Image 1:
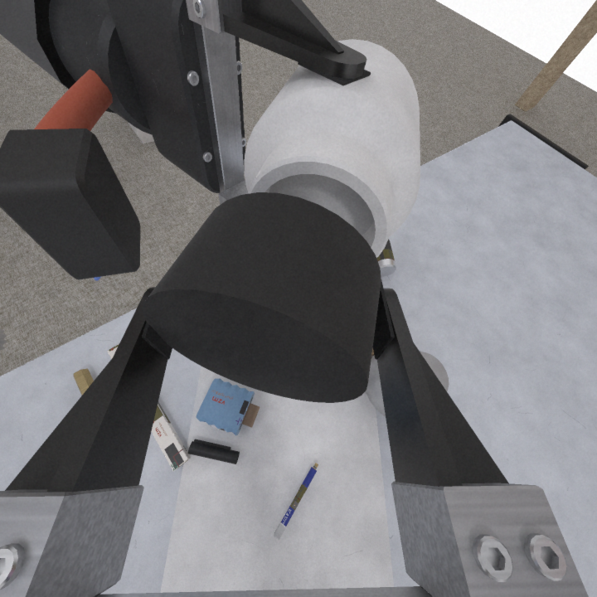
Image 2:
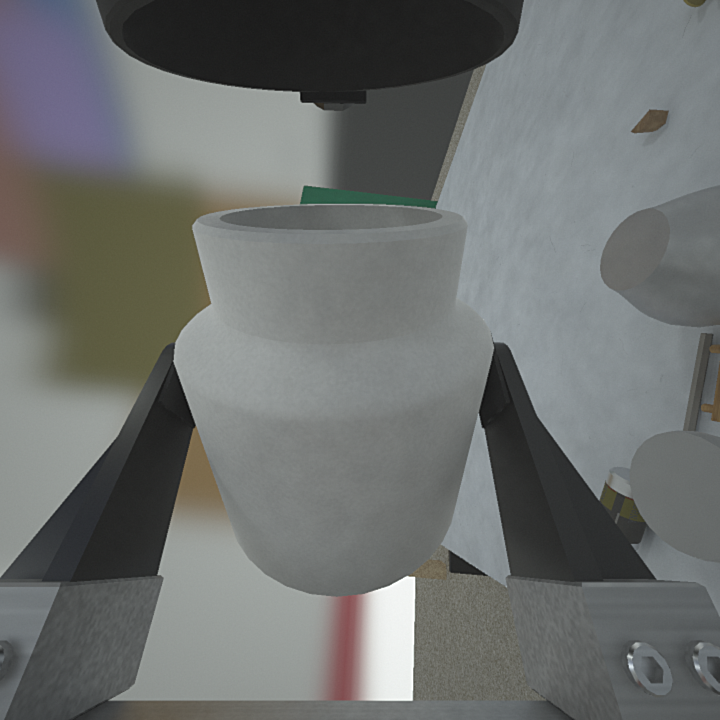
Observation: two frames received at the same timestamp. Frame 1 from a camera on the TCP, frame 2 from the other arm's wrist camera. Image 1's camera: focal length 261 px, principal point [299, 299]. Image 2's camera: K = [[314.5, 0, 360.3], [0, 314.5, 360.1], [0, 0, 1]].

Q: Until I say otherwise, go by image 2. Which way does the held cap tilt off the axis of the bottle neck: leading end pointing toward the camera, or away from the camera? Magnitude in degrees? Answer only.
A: away, 2°
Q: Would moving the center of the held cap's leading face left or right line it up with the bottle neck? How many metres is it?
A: right, 0.0009 m
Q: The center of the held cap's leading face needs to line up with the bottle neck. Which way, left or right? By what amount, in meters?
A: right, 0.0009 m
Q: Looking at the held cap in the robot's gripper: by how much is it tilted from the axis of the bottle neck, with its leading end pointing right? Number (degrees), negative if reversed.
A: 1
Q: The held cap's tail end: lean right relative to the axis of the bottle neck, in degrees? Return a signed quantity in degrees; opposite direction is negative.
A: -1
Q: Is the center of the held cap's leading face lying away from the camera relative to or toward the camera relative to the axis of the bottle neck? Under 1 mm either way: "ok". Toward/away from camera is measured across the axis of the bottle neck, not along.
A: toward
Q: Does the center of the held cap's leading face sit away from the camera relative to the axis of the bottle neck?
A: no
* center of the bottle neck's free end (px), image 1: [313, 231]
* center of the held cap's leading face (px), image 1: [288, 273]
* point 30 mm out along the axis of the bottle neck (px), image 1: [293, 297]
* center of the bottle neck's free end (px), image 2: [333, 213]
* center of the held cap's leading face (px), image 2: [322, 60]
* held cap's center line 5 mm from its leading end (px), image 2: [319, 14]
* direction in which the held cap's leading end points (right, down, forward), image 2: [0.02, 0.84, 0.54]
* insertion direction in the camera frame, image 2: [0.00, 0.86, 0.51]
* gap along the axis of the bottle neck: 0.0223 m
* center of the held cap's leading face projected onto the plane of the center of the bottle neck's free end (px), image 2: [329, 215]
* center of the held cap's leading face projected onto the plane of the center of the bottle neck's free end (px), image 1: [304, 227]
